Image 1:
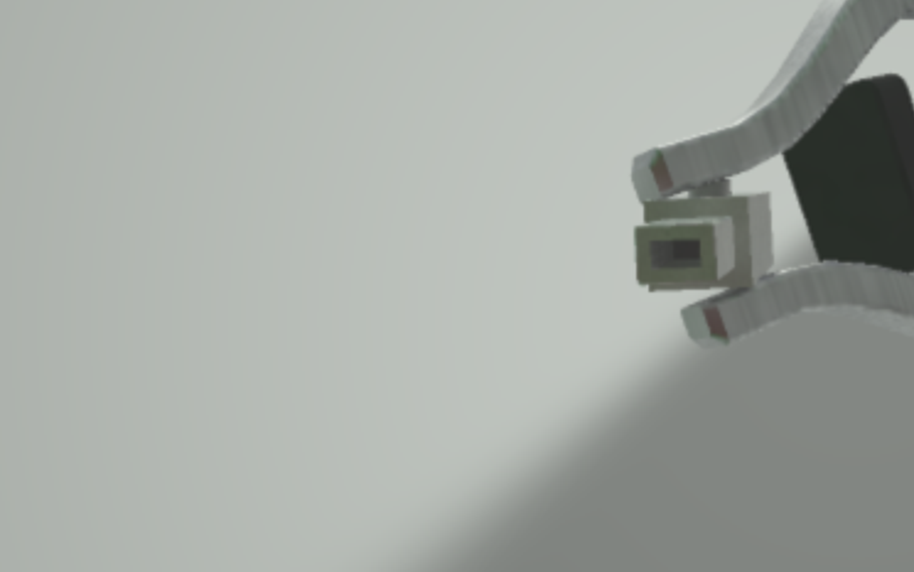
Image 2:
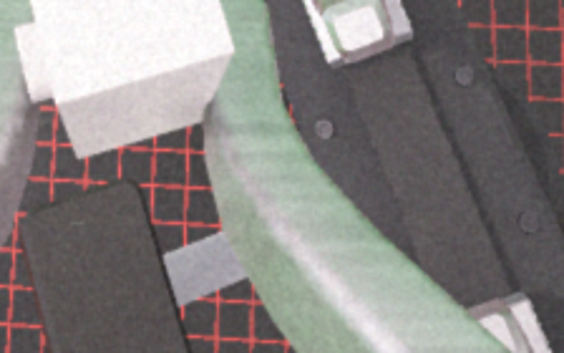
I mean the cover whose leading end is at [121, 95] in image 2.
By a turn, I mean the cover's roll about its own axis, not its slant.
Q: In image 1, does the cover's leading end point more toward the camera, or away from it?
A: Toward
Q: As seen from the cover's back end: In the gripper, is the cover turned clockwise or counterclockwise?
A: Counterclockwise
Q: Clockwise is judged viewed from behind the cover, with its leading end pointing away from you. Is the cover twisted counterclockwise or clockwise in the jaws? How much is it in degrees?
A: Counterclockwise, 16.0 degrees
